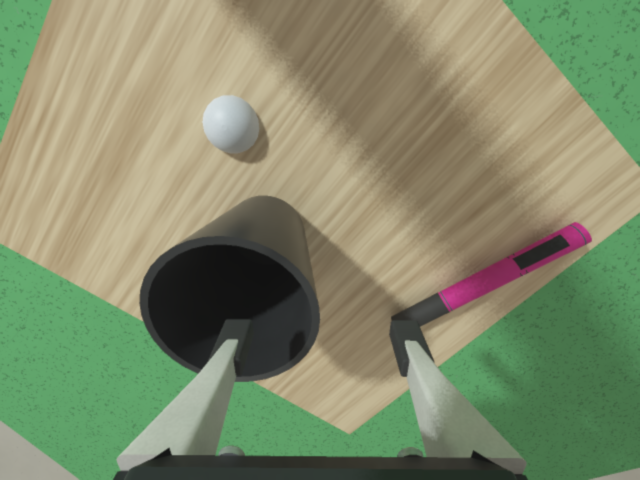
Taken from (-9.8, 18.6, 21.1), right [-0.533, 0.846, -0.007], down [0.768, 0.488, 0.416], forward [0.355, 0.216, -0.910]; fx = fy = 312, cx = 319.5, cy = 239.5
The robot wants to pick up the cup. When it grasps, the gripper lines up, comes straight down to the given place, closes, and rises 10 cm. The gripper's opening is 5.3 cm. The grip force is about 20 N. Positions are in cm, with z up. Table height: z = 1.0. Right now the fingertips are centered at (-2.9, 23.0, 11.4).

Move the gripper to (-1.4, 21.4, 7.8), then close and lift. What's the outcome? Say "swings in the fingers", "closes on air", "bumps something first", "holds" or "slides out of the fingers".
holds

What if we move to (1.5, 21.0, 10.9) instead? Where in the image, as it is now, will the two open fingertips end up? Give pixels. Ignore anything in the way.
(169, 366) and (289, 367)

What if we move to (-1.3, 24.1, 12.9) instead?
(252, 395) and (394, 396)
